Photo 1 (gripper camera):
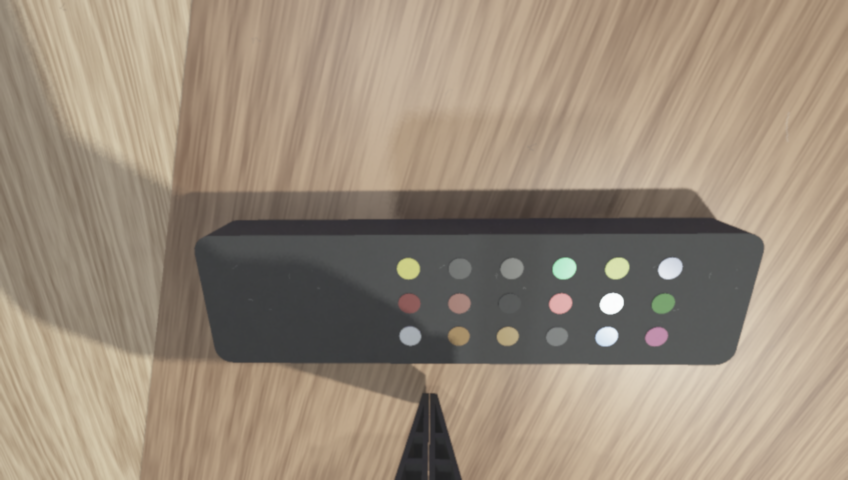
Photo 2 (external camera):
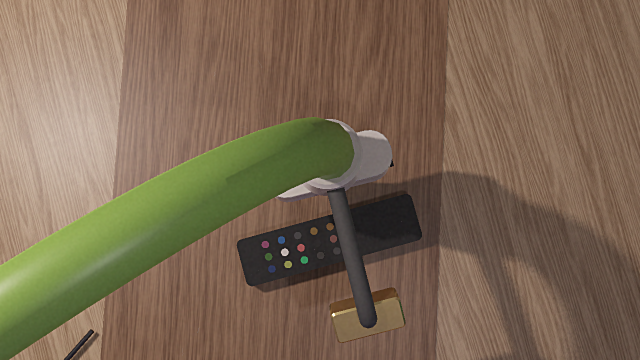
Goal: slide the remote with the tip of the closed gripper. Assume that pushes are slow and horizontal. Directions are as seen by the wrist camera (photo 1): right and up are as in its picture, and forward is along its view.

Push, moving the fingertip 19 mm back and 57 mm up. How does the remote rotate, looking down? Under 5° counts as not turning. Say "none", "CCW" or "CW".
CW
